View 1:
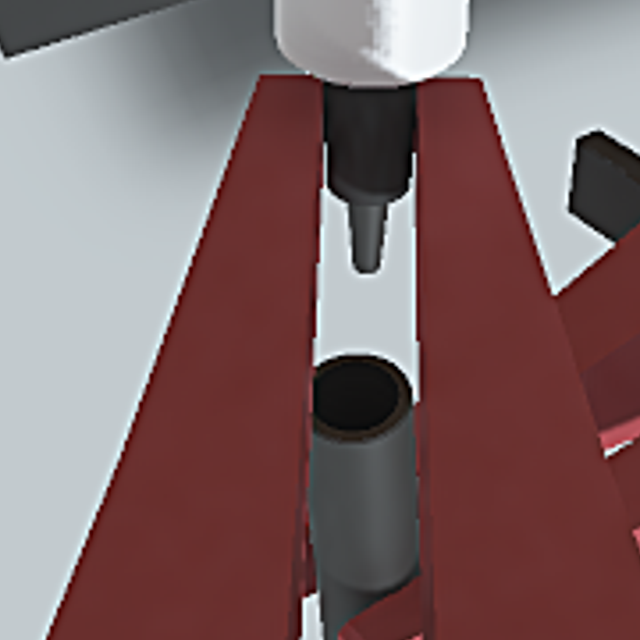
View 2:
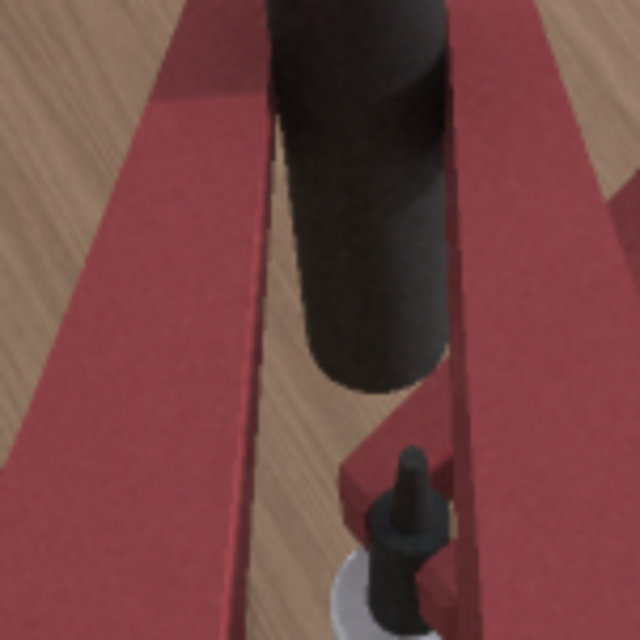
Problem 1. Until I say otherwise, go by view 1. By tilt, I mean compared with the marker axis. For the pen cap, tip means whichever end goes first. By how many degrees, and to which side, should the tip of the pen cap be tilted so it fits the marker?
3.5° to the right

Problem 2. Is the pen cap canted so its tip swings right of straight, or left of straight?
Left

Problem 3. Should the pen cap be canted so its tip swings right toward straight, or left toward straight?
Right

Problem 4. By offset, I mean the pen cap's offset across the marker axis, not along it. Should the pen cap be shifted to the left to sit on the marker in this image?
No

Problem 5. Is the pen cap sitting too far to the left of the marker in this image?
Yes

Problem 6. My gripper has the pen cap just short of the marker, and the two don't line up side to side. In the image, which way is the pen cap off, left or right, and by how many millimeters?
Left, 1.0 mm

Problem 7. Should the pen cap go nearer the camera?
Yes

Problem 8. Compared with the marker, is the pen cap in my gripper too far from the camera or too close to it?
It's too far from the camera.

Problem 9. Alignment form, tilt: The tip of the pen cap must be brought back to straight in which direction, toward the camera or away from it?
The tip must be brought back 5.6° away from the camera.
